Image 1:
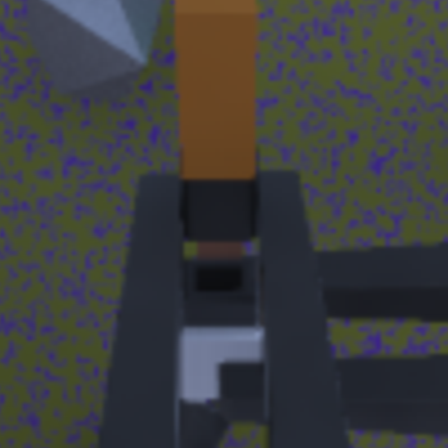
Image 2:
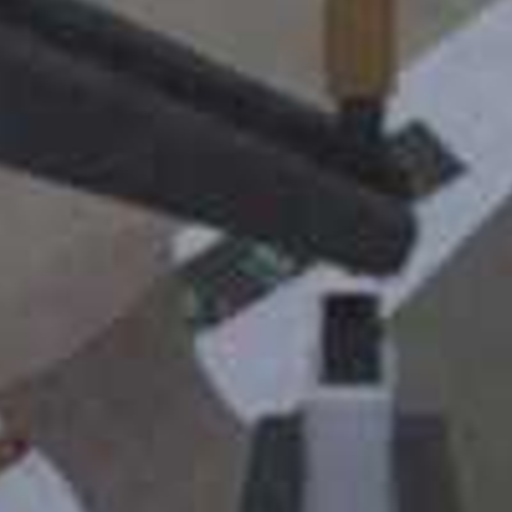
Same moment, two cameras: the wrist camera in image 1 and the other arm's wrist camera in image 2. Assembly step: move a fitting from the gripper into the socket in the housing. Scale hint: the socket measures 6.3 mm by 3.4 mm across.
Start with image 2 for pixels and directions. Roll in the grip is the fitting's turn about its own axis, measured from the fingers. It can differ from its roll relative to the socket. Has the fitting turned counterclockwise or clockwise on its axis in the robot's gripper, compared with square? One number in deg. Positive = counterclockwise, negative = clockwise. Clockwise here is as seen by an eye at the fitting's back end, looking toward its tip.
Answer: 0
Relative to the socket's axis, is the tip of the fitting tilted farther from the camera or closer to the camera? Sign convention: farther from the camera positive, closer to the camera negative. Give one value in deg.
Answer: 0
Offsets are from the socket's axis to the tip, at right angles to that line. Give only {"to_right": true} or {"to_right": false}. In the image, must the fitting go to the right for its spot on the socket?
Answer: {"to_right": false}
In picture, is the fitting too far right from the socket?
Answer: Yes
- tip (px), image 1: [220, 246]
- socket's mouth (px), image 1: [219, 277]
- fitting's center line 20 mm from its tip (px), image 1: [218, 156]
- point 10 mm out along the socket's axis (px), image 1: [219, 235]
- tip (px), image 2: [360, 264]
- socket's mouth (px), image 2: [350, 309]
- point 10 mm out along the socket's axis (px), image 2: [349, 225]
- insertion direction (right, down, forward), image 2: [0.00, 0.96, 0.30]
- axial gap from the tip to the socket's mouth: 5.5 mm
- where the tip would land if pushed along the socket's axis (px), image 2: [360, 310]
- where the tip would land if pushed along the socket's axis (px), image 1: [220, 269]
